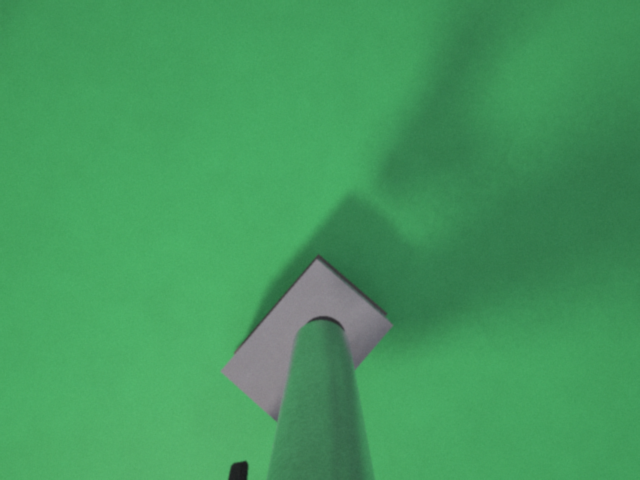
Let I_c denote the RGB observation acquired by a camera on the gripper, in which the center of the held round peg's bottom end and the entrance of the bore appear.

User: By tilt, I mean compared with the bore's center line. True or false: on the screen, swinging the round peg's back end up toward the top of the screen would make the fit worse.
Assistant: False
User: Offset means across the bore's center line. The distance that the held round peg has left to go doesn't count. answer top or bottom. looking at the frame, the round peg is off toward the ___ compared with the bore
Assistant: top
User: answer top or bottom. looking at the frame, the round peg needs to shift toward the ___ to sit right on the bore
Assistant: bottom
